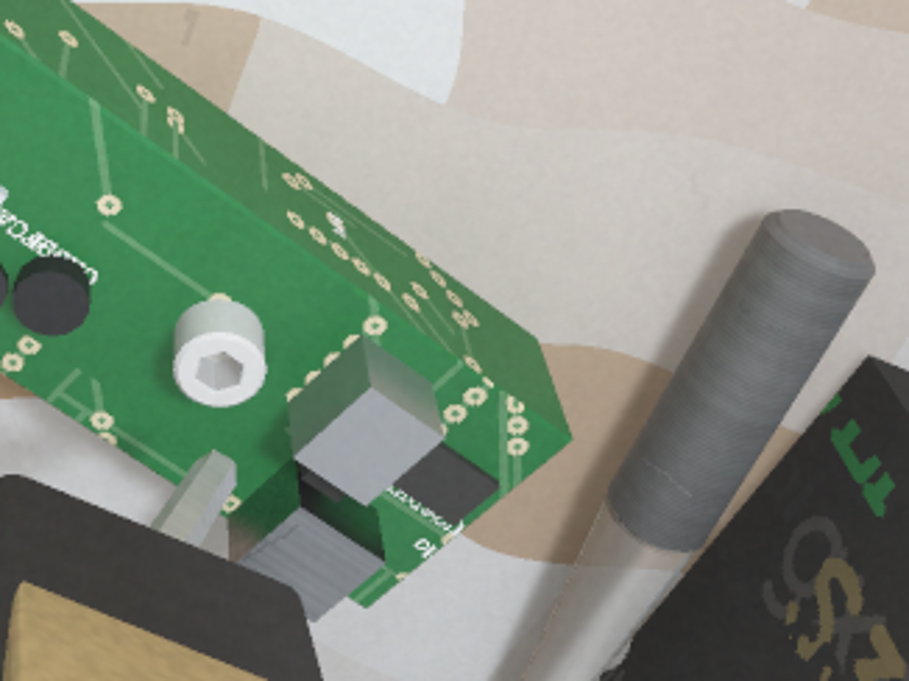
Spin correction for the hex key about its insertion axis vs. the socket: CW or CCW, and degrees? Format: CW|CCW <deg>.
CW 15.8
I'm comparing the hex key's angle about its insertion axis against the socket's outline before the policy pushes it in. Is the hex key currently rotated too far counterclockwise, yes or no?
Yes.
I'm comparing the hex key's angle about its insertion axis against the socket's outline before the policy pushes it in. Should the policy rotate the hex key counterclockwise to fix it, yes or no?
No.
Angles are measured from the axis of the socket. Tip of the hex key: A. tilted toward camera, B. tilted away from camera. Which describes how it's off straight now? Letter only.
B
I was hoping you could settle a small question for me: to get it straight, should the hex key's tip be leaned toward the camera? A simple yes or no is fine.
Yes
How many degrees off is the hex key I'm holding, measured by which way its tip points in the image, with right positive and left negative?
12.4°
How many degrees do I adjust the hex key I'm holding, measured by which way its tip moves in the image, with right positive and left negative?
-12.4°
